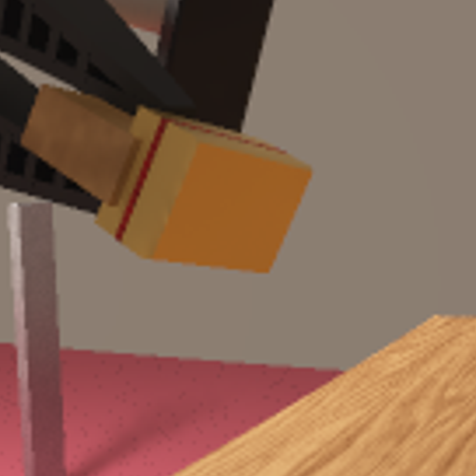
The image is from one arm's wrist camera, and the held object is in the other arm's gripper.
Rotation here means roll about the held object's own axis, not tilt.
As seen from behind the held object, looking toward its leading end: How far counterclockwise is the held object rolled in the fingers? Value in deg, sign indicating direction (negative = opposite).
+11
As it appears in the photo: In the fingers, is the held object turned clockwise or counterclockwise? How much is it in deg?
Clockwise, 11 deg
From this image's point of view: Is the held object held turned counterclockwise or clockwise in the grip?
Clockwise
